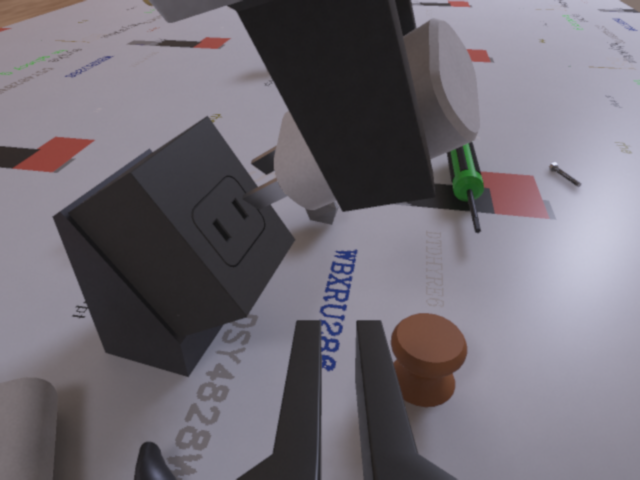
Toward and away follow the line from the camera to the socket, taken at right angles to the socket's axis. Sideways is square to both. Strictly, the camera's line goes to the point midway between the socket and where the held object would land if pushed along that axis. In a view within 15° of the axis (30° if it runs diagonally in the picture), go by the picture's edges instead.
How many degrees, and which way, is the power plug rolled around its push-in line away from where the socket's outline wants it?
25° counterclockwise.

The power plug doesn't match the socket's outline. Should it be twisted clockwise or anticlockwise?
clockwise

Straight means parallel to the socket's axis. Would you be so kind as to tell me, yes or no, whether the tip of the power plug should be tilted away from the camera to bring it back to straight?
No

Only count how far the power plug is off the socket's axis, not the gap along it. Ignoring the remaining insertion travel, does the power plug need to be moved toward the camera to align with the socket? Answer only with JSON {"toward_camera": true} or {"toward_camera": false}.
{"toward_camera": false}

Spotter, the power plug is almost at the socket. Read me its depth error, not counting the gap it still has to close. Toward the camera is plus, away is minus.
+4 mm

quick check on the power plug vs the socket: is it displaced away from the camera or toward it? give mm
toward the camera, 4 mm

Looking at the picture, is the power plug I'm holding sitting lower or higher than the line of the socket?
higher

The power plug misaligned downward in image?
No
